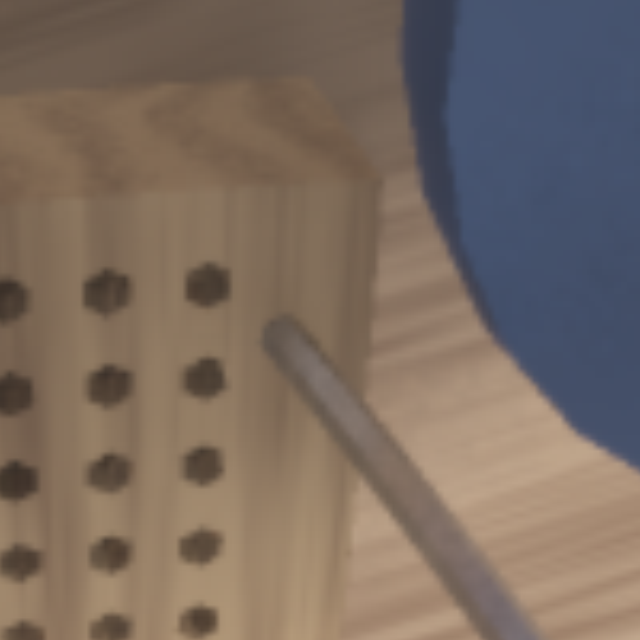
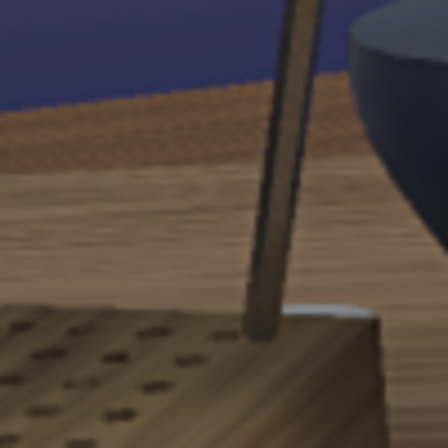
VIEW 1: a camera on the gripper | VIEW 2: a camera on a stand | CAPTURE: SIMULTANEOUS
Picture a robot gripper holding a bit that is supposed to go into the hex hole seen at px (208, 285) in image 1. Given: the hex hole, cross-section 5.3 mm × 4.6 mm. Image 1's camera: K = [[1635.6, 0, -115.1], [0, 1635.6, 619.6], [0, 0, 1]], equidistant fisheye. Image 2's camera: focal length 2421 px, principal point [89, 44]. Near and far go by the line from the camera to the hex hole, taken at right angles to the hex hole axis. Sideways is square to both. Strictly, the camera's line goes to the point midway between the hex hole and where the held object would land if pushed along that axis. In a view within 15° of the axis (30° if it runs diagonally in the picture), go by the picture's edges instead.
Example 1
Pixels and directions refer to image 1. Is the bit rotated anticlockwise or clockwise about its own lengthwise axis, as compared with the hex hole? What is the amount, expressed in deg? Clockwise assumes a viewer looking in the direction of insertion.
Hard to tell from this view: somewhere between 14° clockwise and 23° anticlockwise. A closer look or another angle would help.
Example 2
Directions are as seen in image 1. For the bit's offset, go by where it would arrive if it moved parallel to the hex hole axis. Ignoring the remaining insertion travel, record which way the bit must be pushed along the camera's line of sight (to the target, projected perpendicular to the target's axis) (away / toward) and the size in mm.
Toward, 7 mm
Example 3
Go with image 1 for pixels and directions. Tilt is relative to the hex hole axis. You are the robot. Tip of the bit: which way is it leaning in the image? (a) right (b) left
b
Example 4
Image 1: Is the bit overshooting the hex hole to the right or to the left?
right
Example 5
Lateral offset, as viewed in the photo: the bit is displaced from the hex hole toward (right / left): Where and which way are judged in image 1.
Right
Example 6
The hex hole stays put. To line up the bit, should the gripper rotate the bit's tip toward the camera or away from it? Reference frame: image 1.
Rotate the tip 17° away from the camera.
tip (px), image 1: [277, 330]
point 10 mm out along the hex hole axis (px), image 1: [230, 337]
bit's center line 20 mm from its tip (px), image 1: [386, 467]
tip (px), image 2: [259, 334]
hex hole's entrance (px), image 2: [224, 335]
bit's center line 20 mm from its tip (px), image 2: [278, 191]
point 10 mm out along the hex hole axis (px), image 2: [217, 257]
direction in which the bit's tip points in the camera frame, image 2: [-0.09, 0.90, 0.44]
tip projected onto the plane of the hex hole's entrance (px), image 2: [260, 348]
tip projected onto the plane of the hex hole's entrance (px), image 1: [273, 321]
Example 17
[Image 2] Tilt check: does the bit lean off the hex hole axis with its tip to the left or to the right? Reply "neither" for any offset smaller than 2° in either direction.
left
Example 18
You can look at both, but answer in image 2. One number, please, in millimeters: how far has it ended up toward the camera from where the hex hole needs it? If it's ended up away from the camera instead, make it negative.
+7 mm
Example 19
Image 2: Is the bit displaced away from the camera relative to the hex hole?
No
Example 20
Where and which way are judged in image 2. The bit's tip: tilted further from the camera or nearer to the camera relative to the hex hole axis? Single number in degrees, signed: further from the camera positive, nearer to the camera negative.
17
